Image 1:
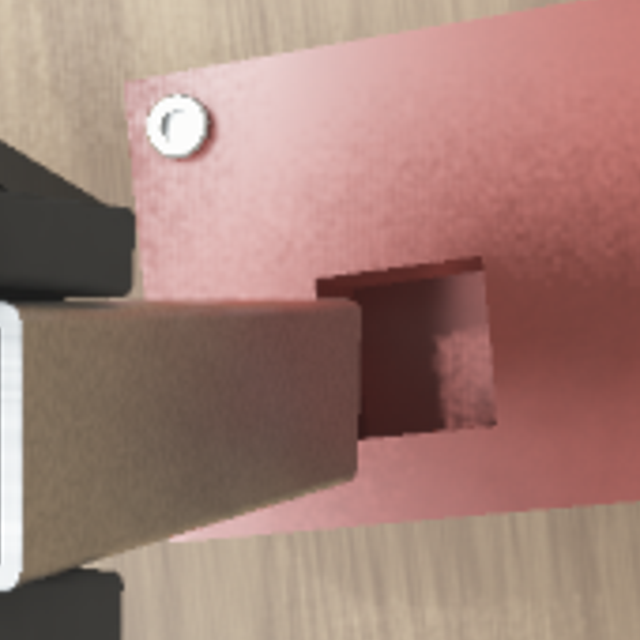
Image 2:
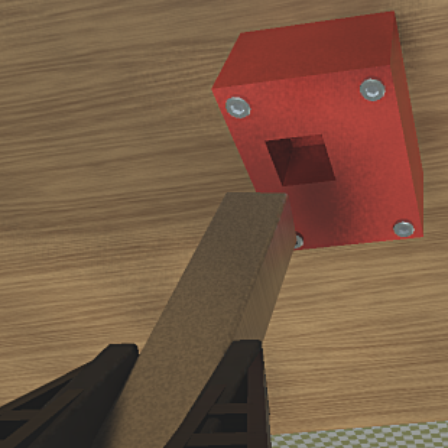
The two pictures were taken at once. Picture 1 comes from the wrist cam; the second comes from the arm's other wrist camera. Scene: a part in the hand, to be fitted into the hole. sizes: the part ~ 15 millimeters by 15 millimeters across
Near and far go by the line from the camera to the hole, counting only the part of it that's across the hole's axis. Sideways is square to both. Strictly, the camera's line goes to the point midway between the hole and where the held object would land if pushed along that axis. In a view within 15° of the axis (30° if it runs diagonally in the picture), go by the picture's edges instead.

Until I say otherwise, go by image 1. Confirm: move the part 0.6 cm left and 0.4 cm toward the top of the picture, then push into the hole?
No. That move goes the wrong way. Tilt the part's tail end 4° right and 3° toward the top of the picture, pivoting on its tip. Twist it 8° counterclockwise, as seen from its tail end. Shift the part 0.6 cm right and 0.4 cm toward the top of the picture. Then slide it straight in.
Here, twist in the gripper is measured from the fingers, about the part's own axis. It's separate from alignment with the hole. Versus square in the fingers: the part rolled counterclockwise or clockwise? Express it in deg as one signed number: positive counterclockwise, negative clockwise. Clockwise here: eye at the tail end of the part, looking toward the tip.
0
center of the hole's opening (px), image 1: (404, 351)
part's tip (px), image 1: (271, 390)
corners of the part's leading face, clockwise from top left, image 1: (188, 299), (361, 300), (356, 483), (185, 476)
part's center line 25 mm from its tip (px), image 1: (163, 405)
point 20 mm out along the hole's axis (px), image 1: (365, 346)
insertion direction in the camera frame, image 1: [0.36, -0.08, 0.93]
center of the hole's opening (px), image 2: (301, 161)
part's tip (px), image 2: (262, 218)
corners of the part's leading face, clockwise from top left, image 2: (224, 191), (288, 193), (297, 243), (237, 241)
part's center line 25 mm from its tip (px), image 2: (230, 292)
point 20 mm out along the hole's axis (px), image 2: (289, 207)
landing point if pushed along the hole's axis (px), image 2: (284, 144)
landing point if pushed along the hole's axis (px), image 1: (344, 390)
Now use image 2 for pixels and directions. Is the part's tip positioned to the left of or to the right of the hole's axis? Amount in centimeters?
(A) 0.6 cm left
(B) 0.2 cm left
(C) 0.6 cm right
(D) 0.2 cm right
A
